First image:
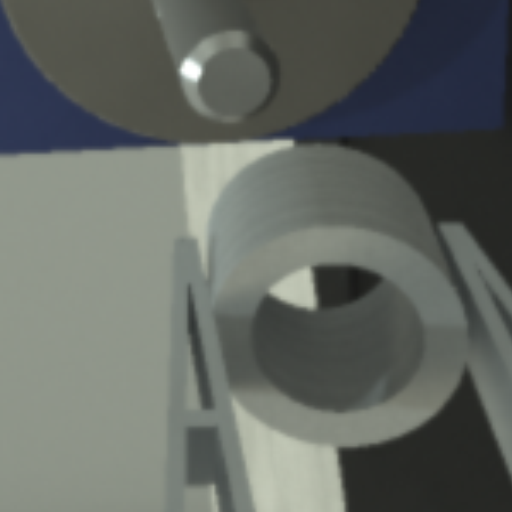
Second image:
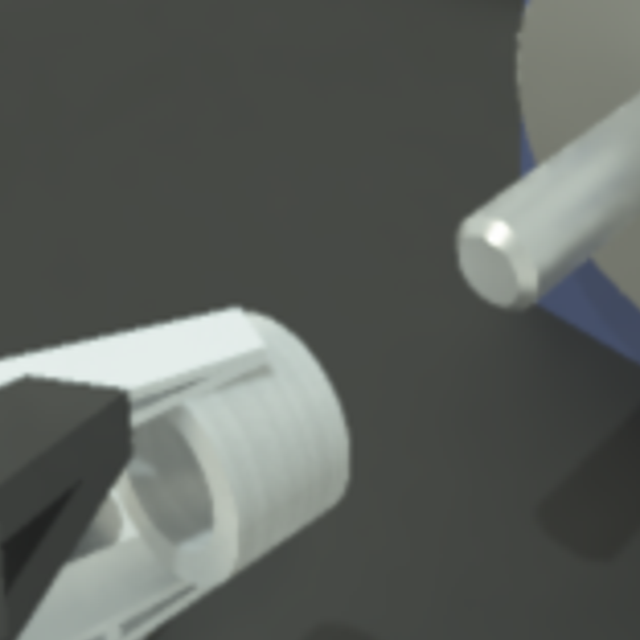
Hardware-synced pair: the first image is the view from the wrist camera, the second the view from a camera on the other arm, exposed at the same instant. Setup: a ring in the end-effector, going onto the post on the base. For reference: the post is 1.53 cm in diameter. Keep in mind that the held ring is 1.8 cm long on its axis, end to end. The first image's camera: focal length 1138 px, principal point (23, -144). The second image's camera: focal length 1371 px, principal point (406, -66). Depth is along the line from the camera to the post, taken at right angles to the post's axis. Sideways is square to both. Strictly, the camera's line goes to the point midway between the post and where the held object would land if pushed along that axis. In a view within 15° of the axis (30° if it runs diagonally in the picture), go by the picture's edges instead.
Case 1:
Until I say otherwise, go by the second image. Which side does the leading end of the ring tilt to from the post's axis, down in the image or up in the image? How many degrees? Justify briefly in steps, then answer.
Leading end at (278, 411)
10 mm back along its center line: (219, 447)
If it were straight, that would be at (219, 456)
The difference has a component of 7.5 px up in the image
At about 8.13 px/mm, that's 7.5 / 8.13 = 0.9 mm
Its rear end leans asin(0.9 / 10) = 5° that way, so its leading end points down in the image
Answer: 5 degrees down
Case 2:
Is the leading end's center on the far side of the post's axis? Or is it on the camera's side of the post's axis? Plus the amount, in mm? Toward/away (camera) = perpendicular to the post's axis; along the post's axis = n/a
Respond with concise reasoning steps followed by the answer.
The second image: leading end at (278, 411), post at (488, 270)
The first image: leading end at (317, 243), post at (233, 82)
Let g be the gap along the axis, d the offset away from the second image's camera, and s the offset downward in the second image
s ≈ -2.1 mm
In the second image it looks 33.0 mm out along the axis: 0.81 g + 0.58 d = 33.0
In the first image it looks 1.1 mm across the axis (right is positive): 0.52 d + 0.86 s = 1.1
Solving: g = 36.7 mm, d = 5.6 mm
Answer: 5.6 mm to the far side
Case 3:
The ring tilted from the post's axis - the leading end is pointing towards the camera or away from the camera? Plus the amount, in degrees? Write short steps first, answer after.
If it were straight, the ring would be seen about 64° from end-on
It's seen about 58° from end-on
Its rear end leans 64 - 58 = 6° towards the camera, so its leading end points away from the camera
Answer: 6 degrees away
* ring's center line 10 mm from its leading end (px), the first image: (327, 292)
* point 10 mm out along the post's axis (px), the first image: (247, 111)
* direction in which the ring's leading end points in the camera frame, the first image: [0.13, -0.24, 0.96]
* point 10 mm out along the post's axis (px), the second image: (442, 305)
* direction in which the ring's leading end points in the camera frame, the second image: [0.68, -0.21, 0.70]
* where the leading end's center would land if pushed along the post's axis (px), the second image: (462, 272)
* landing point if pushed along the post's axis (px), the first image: (255, 111)
